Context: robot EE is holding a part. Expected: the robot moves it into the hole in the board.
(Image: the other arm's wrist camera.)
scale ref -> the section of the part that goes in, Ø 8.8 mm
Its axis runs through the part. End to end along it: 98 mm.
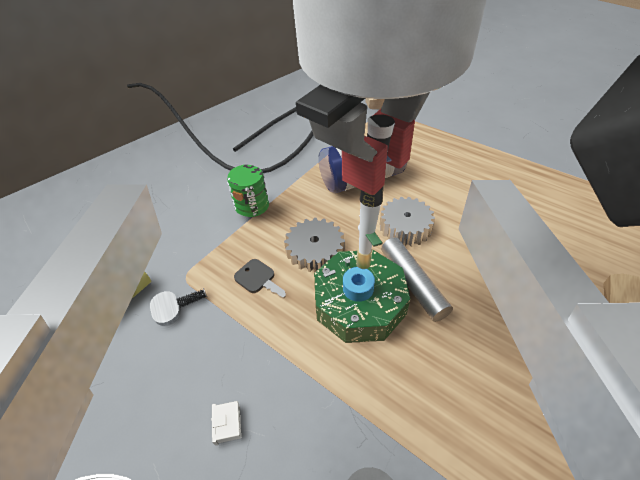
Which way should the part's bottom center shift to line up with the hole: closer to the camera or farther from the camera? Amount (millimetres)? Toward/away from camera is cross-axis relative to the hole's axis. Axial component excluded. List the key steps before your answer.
Bottom at (363, 264), hole at (358, 279)
Gap along the axis ≈ 17.8 mm
Pushed straight in, it lands at (362, 280)
Its miss has a component of 1.4 px closer to the camera
Scale that way ≈ 1.22 px/mm
Offset = 1.4 / 1.22 = 1.1 mm
Final answer: farther, 1.1 mm

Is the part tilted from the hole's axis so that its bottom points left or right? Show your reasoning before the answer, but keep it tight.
Bottom at (363, 264)
50 mm back along its center line: (370, 202)
If it were straight, that would be at (367, 207)
The difference has a component of 3.5 px right
At about 1.87 px/mm, that's 3.5 / 1.87 = 1.9 mm
Its top leans asin(1.9 / 50) = 2° that way, so its bottom points left
Final answer: left

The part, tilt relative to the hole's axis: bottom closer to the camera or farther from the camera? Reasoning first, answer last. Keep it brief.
Bottom at (363, 264)
50 mm back along its center line: (370, 202)
If it were straight, that would be at (367, 207)
The difference has a component of 5.3 px farther from the camera
At about 1.28 px/mm, that's 5.3 / 1.28 = 4.1 mm
Its top leans asin(4.1 / 50) = 5° that way, so its bottom points closer to the camera
Final answer: closer
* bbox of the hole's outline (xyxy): [351, 273, 365, 285]
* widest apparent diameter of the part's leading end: 13 px
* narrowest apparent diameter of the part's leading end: 10 px
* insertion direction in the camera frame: [0.04, 0.66, 0.75]
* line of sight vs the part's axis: 43°
